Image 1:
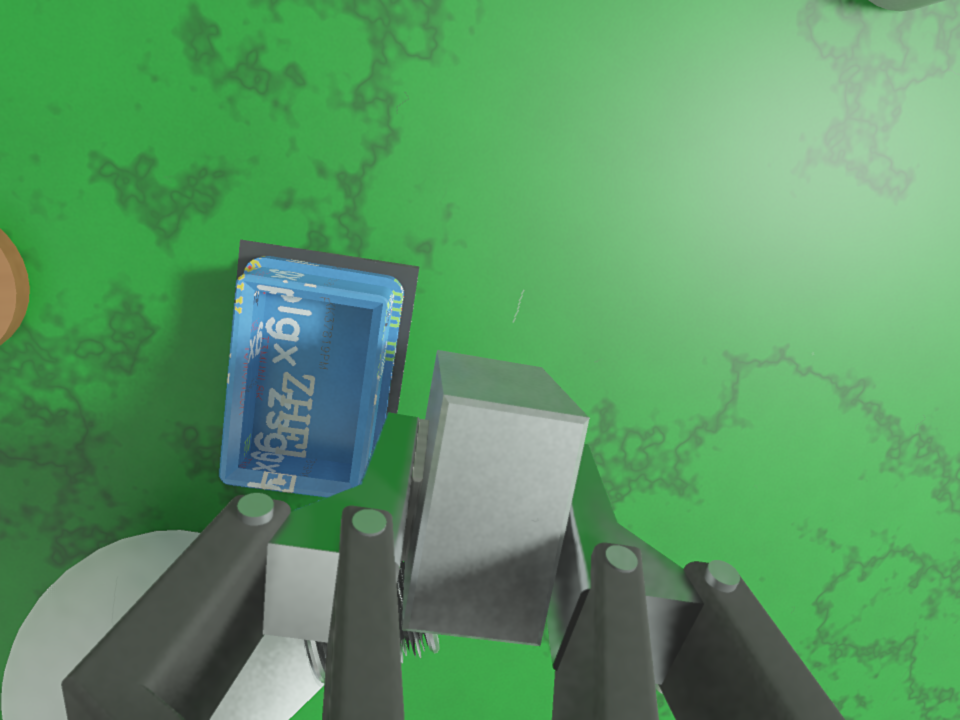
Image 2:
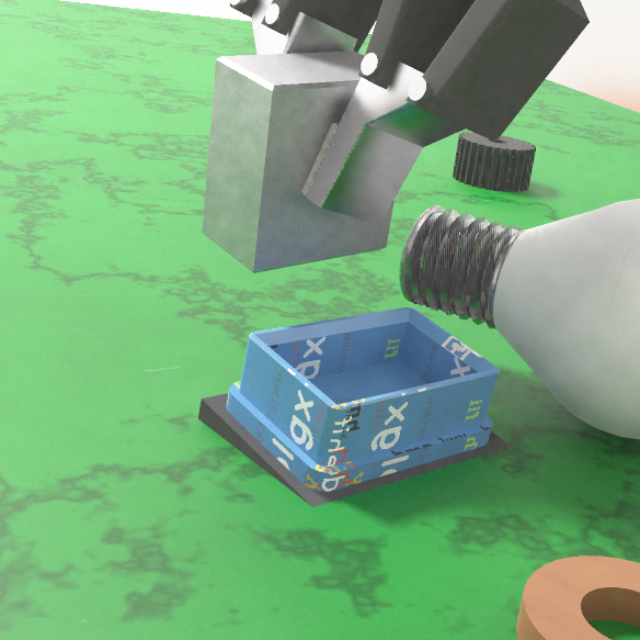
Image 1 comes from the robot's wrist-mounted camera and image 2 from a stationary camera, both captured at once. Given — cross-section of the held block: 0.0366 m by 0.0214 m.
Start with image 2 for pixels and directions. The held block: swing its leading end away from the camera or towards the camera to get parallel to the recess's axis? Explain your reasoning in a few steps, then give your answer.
Leading end at (295,243)
30 mm back along its center line: (311,117)
If it were straight, that would be at (320,117)
The difference has a component of 1.5 px towards the camera
At about 1.26 px/mm, that's 1.5 / 1.26 = 1.2 mm
Its tail end leans asin(1.2 / 30) = 2° that way, so its leading end points away from the camera
So: towards
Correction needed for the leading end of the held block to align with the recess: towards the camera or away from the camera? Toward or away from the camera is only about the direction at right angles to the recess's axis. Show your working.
Image 2: leading end at (295,243), recess at (377,351)
Image 1: leading end at (473,444), recess at (302,393)
Let g be the gap along the axis, d the offset away from image 2's camera, and s the offset to the right in image 2
s ≈ -22.6 mm
In image 2 it looks 19.6 mm out along the axis: 0.89 g + 0.45 d + 0.03 s = 19.6
In image 1 it looks 34.4 mm across the axis (right is positive): 0.95 d - 0.3 s = 34.4
Solving: g = 8.1 mm, d = 29.1 mm
So: towards
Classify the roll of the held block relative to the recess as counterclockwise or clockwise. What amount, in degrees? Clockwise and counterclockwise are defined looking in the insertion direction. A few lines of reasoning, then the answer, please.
Across its leading end, its midline runs from (230,254) to (355,232)
Matched to the recess, that would run from (230,254) to (354,232)
So it's rolled about 1° clockwise
So: clockwise, 1°
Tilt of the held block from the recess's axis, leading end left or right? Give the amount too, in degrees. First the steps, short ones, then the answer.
Leading end at (295,243)
30 mm back along its center line: (311,117)
If it were straight, that would be at (320,117)
The difference has a component of 8.9 px left
At about 4.64 px/mm, that's 8.9 / 4.64 = 1.9 mm
Its tail end leans asin(1.9 / 30) = 4° that way, so its leading end points right
So: right, 4°
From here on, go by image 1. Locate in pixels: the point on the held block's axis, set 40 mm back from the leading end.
(493,525)
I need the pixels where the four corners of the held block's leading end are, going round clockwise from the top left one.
(440,354), (536,369), (504,529), (412,517)
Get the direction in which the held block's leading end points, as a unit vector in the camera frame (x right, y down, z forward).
[-0.09, -0.18, 0.98]
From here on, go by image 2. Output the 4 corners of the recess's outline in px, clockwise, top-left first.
(267,337), (409,313), (482,365), (339,397)
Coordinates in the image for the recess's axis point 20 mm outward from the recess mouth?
(399,265)
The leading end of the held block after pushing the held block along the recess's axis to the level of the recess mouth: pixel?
(289,274)
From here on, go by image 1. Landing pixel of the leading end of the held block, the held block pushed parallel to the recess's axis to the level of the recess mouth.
(471,430)
